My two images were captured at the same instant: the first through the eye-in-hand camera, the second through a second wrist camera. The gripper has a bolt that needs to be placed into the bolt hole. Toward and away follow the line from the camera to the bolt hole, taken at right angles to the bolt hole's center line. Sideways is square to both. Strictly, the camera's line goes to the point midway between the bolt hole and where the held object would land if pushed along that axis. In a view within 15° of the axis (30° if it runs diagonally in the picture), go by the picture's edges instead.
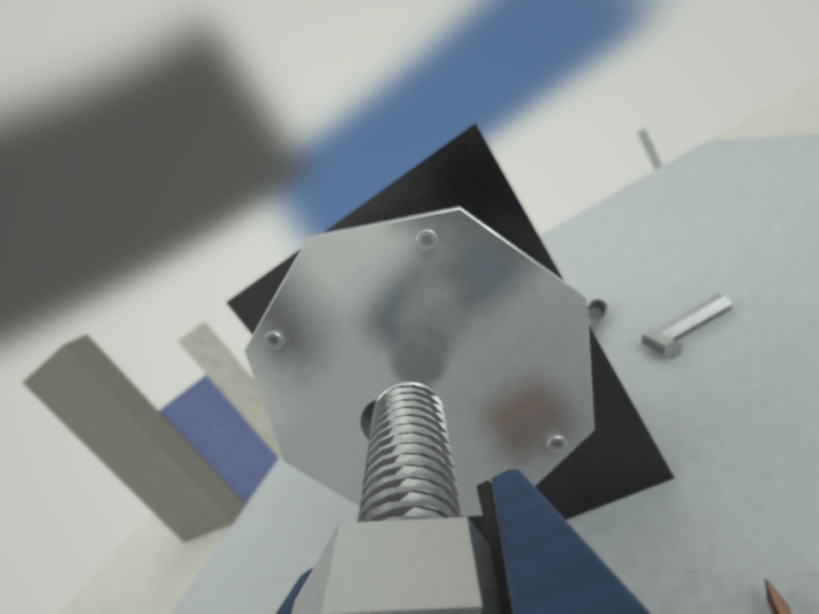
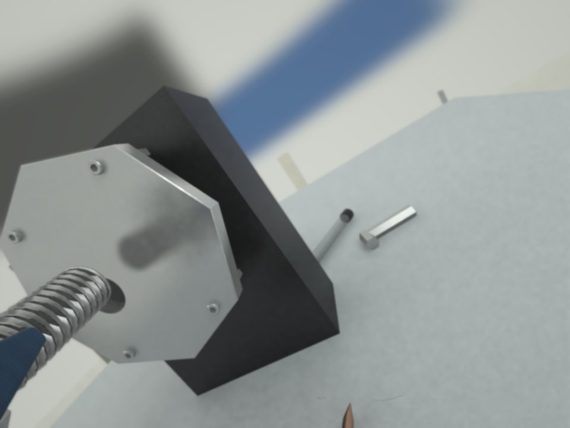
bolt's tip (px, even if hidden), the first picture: (409, 410)
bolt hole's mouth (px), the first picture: (390, 424)
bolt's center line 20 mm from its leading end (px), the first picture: (409, 479)
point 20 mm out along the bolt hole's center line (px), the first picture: (377, 480)
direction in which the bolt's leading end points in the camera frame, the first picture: [0.00, -0.34, 0.94]
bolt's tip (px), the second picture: (87, 286)
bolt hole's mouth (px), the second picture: (104, 295)
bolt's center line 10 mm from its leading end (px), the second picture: (62, 307)
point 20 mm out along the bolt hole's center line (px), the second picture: (56, 334)
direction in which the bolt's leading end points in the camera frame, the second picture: [0.00, -0.34, 0.94]
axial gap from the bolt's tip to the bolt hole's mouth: 12 mm
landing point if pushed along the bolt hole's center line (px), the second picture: (113, 268)
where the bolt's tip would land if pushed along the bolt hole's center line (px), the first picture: (413, 384)

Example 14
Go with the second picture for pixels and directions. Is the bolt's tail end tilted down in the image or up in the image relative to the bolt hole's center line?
down

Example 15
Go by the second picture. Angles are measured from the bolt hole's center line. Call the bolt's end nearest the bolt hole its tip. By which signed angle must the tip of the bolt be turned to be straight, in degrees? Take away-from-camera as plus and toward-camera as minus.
-4°

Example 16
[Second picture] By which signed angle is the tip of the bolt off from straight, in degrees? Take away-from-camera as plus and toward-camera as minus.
+4°

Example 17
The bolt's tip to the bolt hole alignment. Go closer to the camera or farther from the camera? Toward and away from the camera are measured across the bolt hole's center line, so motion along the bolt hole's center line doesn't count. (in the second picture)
farther

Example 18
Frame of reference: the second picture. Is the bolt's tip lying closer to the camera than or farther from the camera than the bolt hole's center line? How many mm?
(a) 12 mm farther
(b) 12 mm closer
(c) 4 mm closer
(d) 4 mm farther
b

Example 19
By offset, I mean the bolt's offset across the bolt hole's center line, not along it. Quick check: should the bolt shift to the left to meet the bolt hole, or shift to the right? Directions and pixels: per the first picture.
It should shift to the left.

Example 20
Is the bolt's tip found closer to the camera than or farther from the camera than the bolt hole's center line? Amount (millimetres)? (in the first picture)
13 mm closer
